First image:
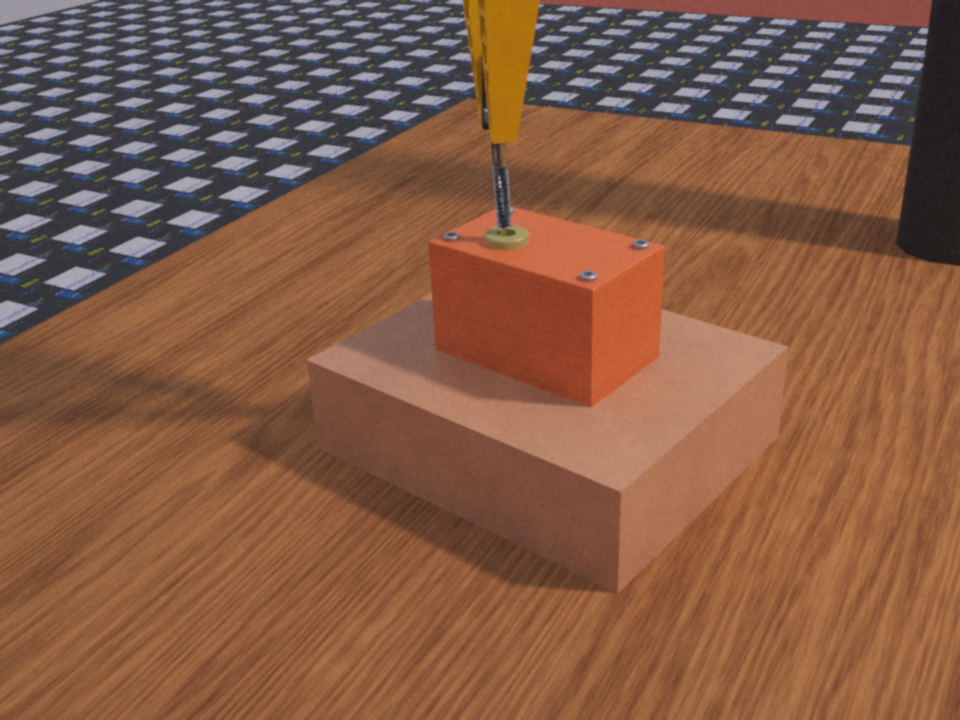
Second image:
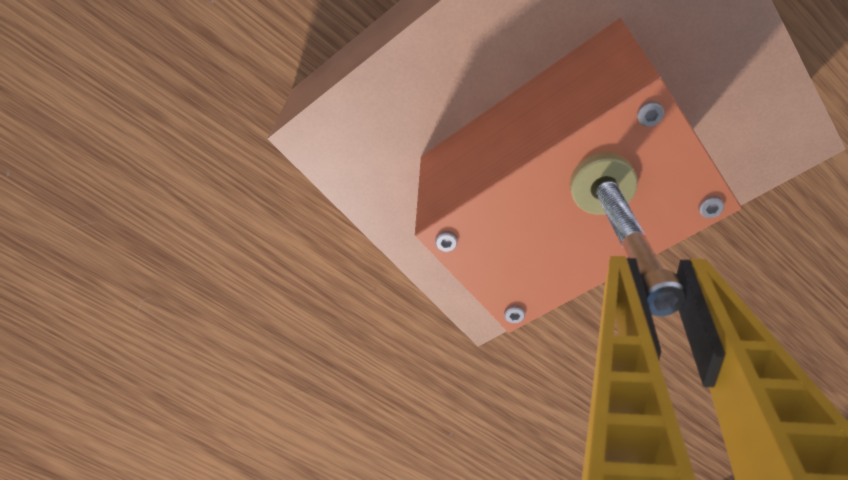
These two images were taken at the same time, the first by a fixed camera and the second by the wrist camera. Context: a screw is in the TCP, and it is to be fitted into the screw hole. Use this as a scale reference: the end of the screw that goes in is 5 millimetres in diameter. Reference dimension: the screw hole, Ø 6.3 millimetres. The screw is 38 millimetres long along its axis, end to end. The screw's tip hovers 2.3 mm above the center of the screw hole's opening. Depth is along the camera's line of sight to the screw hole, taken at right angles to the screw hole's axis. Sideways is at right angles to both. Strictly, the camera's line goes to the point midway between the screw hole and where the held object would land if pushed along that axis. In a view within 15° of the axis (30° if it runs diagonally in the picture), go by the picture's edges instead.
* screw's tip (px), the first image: (504, 226)
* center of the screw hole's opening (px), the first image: (506, 232)
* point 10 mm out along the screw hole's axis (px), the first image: (505, 203)
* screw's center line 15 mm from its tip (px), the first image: (501, 181)
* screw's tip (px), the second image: (607, 190)
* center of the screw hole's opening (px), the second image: (604, 188)
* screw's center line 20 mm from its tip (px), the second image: (634, 241)
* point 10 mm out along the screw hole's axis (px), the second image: (613, 212)
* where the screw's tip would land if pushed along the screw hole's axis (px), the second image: (605, 185)
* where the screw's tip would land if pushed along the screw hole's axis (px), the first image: (504, 233)
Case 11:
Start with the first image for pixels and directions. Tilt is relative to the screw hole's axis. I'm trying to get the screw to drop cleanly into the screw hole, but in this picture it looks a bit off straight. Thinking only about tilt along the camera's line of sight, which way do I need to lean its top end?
Toward the camera
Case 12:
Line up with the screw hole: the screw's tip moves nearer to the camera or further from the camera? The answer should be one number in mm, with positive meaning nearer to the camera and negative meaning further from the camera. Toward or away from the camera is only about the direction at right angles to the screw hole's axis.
-0.1
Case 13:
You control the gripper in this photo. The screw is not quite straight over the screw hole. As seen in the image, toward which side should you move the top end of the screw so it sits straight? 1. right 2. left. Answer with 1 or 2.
1
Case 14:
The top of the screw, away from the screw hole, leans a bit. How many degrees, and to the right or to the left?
2° to the left
